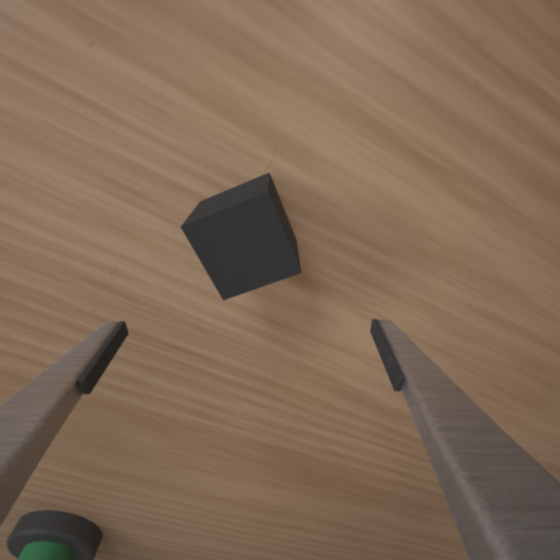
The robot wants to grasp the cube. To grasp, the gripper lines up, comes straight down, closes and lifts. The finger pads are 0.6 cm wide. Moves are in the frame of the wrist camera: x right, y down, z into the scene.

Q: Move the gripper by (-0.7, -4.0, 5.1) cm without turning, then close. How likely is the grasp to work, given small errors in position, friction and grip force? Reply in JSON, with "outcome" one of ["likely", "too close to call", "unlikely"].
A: {"outcome": "likely"}

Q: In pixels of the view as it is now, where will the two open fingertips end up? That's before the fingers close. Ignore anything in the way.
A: (161, 232) and (327, 231)

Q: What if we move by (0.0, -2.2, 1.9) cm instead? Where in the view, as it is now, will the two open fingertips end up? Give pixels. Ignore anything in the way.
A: (149, 266) and (357, 264)

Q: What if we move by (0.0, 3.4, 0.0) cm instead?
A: (127, 424) and (370, 422)

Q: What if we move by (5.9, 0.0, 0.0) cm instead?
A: (298, 326) and (540, 324)

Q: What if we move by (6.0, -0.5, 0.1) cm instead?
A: (301, 311) and (541, 309)
